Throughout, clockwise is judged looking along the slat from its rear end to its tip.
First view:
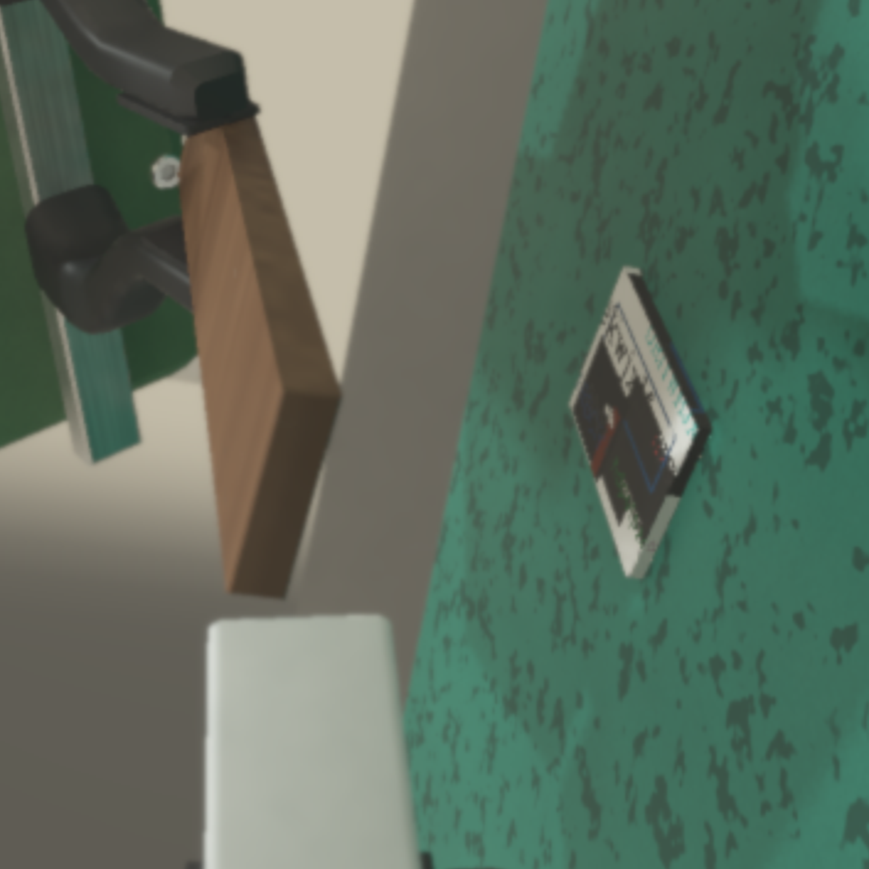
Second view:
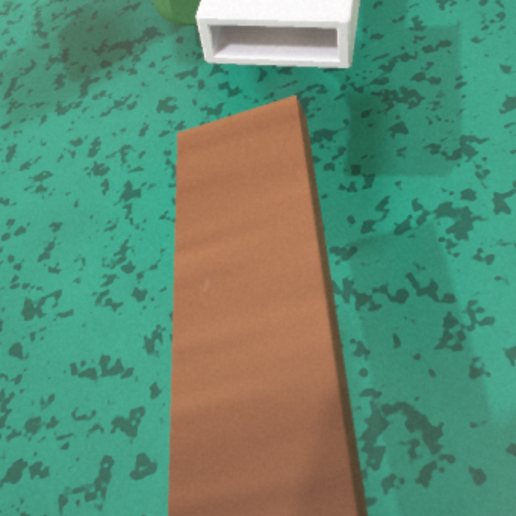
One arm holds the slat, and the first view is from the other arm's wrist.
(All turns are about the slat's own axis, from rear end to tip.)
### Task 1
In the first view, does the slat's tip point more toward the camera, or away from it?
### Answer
toward

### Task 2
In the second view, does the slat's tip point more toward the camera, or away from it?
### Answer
away

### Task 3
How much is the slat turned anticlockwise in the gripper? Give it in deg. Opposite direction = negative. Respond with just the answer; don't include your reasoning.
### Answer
+20.6

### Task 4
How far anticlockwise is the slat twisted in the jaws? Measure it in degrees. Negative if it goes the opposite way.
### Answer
+20.6
